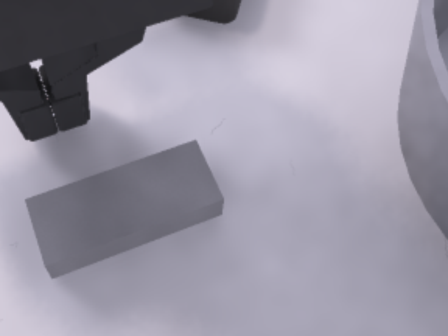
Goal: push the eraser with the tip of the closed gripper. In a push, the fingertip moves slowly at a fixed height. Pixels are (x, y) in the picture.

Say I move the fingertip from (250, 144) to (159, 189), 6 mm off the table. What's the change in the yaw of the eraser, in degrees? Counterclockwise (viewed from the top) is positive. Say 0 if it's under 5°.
0
